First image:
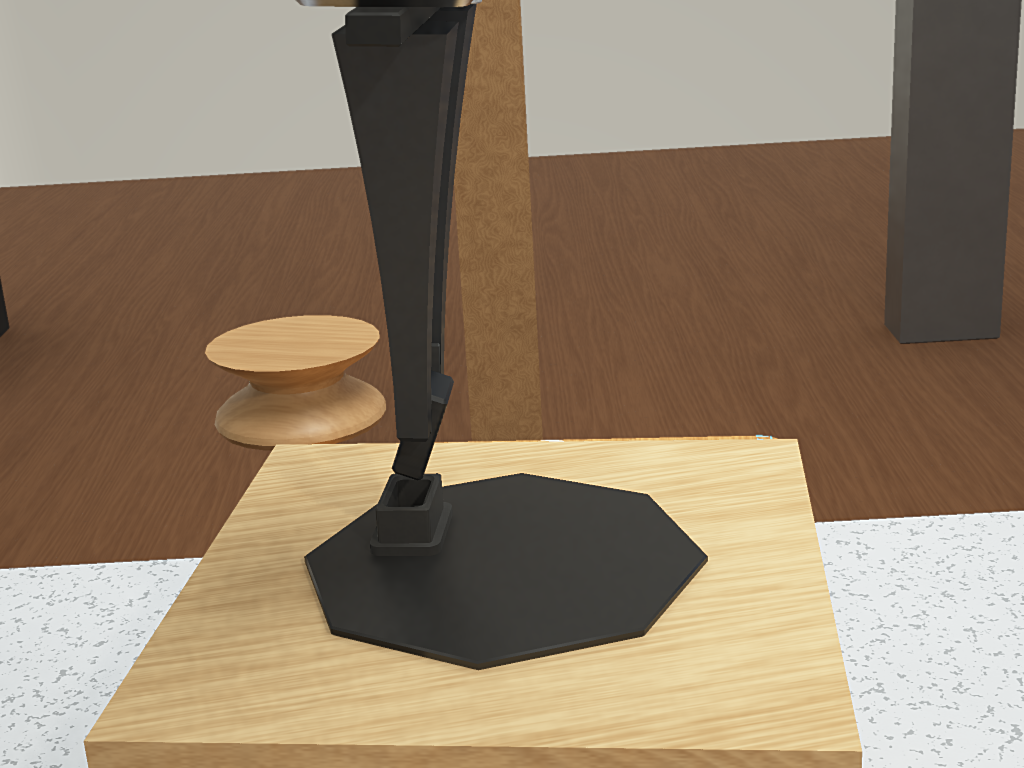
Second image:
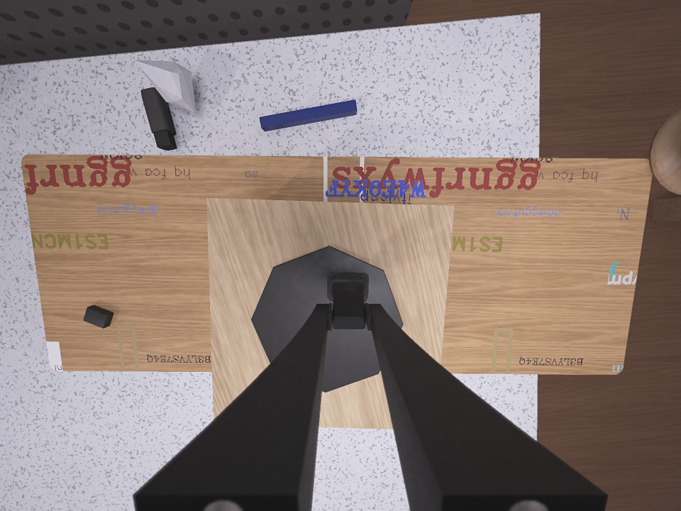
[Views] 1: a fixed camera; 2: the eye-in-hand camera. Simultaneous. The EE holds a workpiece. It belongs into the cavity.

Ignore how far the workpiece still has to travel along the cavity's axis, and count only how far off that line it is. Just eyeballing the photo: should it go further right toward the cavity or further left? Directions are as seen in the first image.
It should go further left.

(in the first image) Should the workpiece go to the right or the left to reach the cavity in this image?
The left

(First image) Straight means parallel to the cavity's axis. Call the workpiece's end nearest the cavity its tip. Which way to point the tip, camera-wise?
Toward the camera.

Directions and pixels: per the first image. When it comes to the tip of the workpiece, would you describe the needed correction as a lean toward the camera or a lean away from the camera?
Toward

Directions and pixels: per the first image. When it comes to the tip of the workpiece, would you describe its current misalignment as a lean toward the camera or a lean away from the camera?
Away

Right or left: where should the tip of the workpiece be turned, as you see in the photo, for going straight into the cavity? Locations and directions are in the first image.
right
